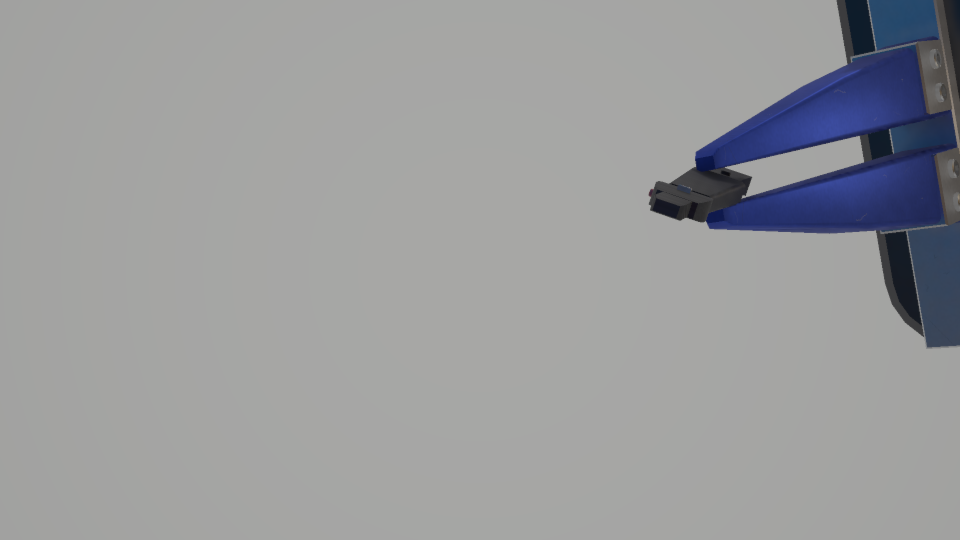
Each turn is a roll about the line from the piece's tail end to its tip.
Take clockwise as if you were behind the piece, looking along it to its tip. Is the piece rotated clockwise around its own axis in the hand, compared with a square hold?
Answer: No
